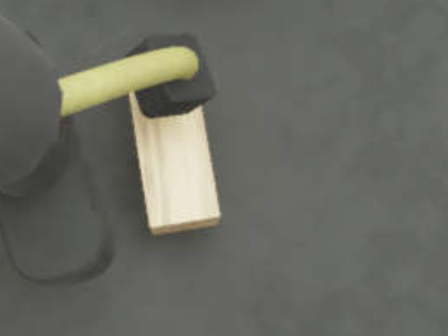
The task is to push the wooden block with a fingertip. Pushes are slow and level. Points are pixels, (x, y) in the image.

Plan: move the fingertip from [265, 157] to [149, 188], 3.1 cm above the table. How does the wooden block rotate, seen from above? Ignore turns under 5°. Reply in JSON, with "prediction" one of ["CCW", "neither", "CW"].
{"prediction": "CW"}
